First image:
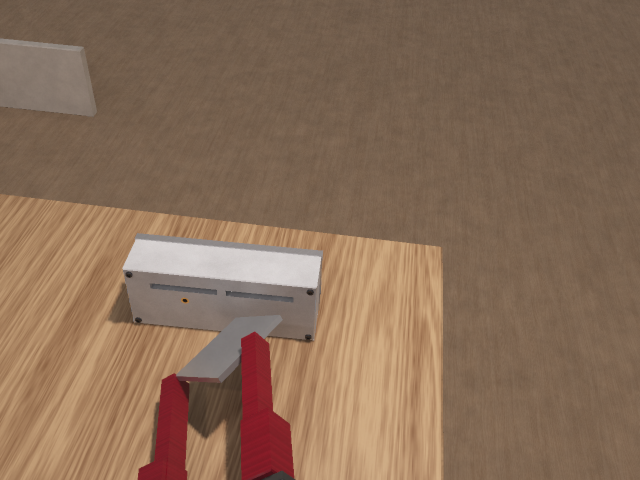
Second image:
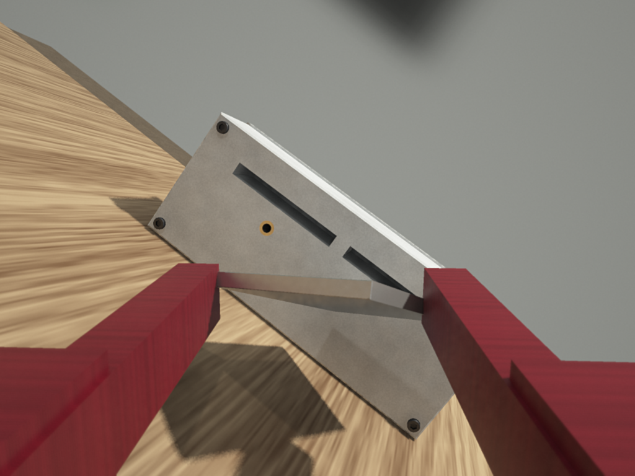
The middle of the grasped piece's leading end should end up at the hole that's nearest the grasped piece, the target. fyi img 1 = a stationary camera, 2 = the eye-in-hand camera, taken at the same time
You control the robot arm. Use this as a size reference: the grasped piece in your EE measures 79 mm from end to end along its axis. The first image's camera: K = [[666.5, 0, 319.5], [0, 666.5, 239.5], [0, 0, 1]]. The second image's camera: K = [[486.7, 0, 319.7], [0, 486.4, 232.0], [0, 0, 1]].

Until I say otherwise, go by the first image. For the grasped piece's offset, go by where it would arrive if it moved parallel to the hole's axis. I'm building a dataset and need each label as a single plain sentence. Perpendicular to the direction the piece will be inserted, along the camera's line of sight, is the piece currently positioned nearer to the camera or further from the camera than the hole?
It is positioned further from the camera.
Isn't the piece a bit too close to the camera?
No
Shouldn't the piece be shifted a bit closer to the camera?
Yes
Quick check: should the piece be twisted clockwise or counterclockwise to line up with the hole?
clockwise
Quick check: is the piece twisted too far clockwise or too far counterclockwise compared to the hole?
counterclockwise
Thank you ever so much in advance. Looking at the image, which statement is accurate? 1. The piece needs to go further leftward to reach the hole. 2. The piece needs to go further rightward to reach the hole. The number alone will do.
1
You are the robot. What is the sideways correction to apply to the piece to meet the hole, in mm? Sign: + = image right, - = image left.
-3.4 mm
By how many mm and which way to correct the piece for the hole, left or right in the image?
3.4 mm left
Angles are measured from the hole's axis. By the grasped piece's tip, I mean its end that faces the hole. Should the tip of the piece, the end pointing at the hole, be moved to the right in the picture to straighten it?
No
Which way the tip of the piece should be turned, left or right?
It should be turned to the left.
